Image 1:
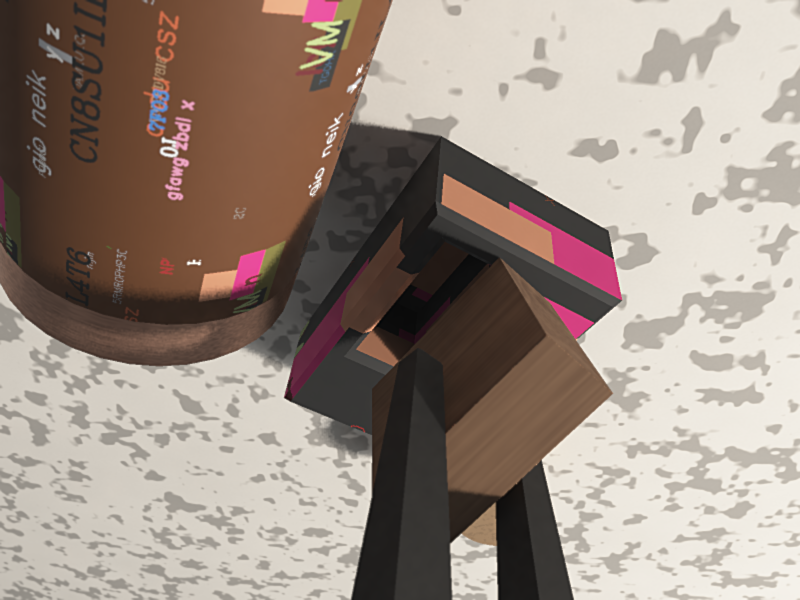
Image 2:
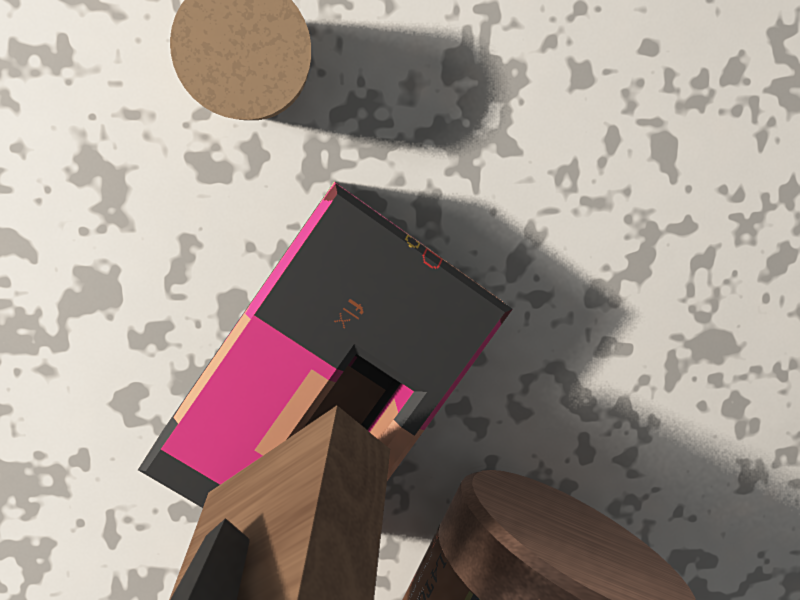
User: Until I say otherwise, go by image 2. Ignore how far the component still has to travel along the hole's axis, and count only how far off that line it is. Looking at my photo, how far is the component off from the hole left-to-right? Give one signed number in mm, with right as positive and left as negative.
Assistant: -7.9 mm
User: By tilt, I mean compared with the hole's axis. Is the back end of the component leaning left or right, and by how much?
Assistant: Left, 7°
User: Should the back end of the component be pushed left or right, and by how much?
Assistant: Right, 7°
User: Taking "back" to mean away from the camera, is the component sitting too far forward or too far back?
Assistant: too far back
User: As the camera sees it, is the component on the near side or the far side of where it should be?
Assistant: the far side
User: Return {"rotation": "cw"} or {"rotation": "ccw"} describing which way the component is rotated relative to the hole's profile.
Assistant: {"rotation": "cw"}
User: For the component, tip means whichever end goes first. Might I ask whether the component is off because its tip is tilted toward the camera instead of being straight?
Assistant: Yes
